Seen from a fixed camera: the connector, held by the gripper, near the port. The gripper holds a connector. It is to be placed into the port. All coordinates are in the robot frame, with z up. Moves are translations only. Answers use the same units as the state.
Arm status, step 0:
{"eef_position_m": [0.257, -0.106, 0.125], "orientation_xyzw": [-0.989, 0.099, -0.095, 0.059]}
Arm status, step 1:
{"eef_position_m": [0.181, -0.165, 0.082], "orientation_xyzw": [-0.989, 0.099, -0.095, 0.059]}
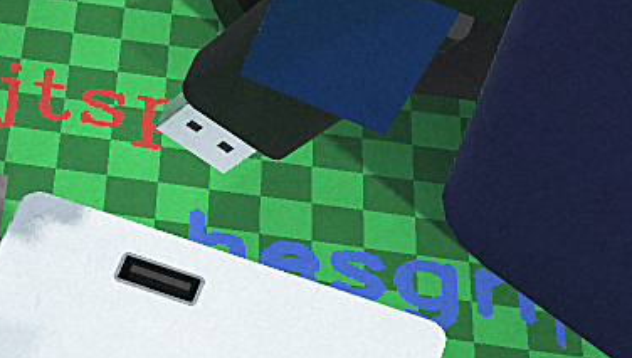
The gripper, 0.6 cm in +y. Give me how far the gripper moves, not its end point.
[0.000, 0.006, 0.000]
